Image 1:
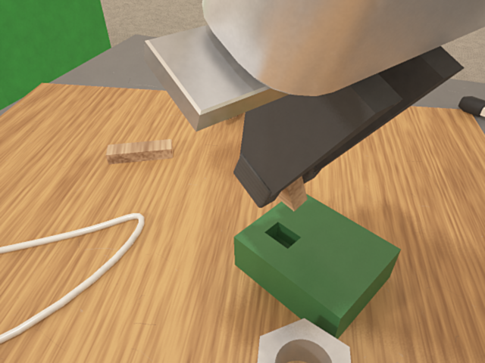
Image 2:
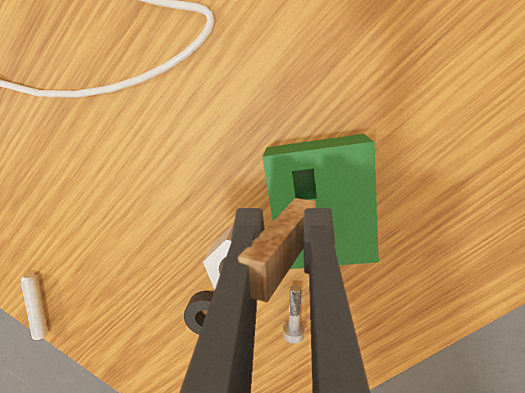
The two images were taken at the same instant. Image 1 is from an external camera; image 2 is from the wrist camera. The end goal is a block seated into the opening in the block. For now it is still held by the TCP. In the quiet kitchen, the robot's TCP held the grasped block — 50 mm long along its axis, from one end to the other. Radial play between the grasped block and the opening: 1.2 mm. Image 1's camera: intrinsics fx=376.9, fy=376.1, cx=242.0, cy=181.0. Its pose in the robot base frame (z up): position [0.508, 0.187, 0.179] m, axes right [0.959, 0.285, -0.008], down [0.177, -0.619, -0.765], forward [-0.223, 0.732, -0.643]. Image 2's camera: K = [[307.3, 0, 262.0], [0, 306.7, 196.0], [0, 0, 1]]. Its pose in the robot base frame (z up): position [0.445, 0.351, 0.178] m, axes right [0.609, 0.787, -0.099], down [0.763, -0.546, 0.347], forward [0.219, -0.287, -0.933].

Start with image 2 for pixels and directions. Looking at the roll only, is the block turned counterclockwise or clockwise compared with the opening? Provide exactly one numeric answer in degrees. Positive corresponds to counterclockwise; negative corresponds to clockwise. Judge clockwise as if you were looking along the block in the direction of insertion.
-7

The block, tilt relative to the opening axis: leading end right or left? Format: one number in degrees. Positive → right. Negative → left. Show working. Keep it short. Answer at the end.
Leading end at (305, 214)
50 mm back along its center line: (252, 280)
If it were straight, that would be at (311, 284)
The difference has a component of 59.1 px left
At about 3.42 px/mm, that's 59.1 / 3.42 = 17.3 mm
Its back end leans asin(17.3 / 50) = 20° that way, so its leading end points right
Answer: 20

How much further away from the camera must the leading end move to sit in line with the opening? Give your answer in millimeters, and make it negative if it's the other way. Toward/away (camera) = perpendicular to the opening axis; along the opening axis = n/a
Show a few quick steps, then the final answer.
Image 2: leading end at (305, 214), opening at (304, 185)
Image 1: leading end at (290, 197), opening at (282, 234)
Let g be the gap along the axis, d the offset away from image 2's camera, and s the offset to the right in image 2
s ≈ -0.7 mm
In image 2 it looks 12.7 mm out along the axis: 0.31 g + 0.95 d + 0.01 s = 12.7
In image 1 it looks 18.2 mm out along the axis: 0.67 g - 0.46 d + 0.58 s = 18.2
Solving: g = 30.2 mm, d = 3.5 mm
Answer: -3.5

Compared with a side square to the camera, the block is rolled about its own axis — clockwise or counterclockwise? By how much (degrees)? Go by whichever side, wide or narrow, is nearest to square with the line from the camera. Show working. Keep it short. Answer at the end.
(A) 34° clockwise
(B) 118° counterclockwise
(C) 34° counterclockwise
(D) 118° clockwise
Across its leading end, its midline runs from (297, 212) to (314, 215)
Square to the camera, that would run from (298, 208) to (312, 219)
So it's rolled about 34° counterclockwise
Answer: C
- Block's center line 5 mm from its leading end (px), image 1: (288, 192)
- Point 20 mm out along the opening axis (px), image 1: (285, 208)
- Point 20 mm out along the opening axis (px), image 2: (305, 198)
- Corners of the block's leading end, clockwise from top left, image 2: (297, 199), (314, 201), (314, 228), (297, 226)
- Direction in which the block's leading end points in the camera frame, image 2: [0.44, -0.35, 0.83]
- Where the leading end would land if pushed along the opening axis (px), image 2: (303, 191)
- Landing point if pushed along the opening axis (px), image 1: (286, 239)
